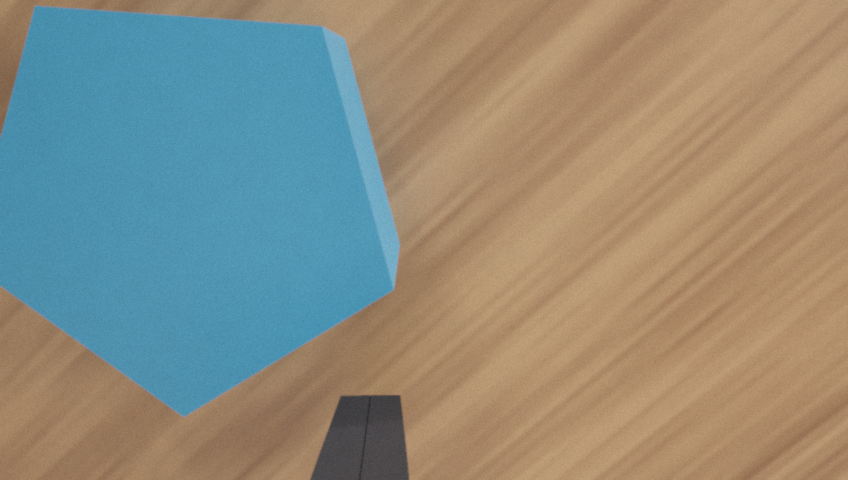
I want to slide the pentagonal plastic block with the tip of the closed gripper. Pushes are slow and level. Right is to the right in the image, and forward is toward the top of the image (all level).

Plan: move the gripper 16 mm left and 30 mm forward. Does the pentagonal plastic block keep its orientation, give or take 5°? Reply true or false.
true

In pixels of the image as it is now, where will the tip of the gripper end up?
[279, 268]
